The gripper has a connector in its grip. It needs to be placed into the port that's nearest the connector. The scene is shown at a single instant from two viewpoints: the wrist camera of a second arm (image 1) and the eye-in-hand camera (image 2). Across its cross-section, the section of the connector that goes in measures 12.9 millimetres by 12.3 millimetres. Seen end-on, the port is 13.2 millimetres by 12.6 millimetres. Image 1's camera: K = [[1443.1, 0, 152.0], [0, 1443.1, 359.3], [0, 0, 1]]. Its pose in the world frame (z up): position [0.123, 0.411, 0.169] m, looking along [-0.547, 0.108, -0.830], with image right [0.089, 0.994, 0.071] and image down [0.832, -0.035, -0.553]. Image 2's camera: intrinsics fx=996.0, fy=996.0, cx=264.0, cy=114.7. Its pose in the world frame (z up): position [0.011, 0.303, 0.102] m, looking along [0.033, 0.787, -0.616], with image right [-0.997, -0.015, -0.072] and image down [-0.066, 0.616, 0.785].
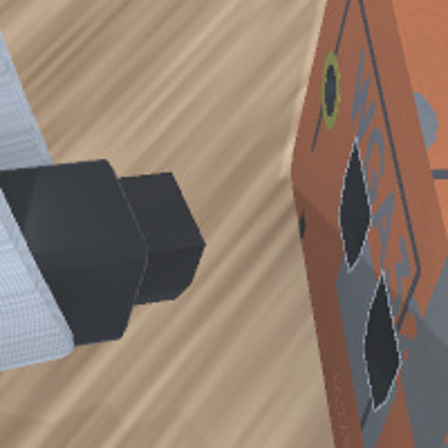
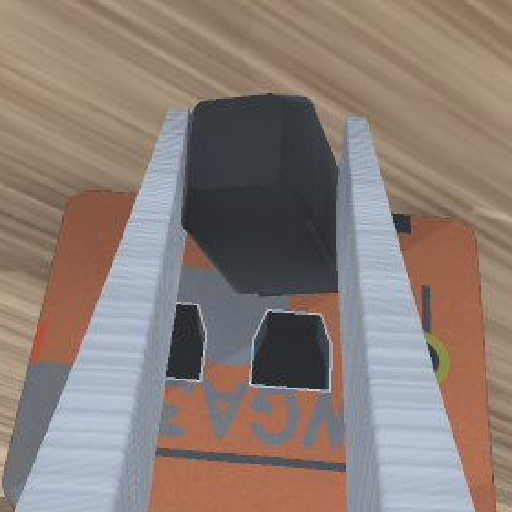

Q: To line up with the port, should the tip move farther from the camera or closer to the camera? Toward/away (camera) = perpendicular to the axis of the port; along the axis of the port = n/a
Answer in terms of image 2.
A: closer
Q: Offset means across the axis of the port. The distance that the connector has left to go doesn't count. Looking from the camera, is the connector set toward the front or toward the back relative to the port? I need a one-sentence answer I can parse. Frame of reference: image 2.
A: It is set toward the back.
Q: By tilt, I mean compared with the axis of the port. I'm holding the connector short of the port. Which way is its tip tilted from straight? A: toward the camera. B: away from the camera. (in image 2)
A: B
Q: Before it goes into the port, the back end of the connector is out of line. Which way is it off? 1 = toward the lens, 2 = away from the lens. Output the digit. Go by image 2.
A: 1
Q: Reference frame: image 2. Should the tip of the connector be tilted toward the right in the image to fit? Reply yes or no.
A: no
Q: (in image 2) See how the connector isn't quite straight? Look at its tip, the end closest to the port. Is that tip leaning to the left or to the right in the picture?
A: Right
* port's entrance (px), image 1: (353, 211)
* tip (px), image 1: (178, 241)
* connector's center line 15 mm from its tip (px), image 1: (67, 256)
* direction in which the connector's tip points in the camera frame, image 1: [0.92, -0.15, 0.36]
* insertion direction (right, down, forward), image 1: [0.99, -0.02, 0.10]
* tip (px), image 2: (300, 254)
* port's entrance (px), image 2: (292, 349)
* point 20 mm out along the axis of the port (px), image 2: (299, 291)
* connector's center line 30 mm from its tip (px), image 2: (250, 166)
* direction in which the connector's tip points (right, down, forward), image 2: [0.24, 0.49, 0.84]
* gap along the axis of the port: 21.8 mm
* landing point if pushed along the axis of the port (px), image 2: (292, 319)
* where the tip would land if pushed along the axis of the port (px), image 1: (346, 239)
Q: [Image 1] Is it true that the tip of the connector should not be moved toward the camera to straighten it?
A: No
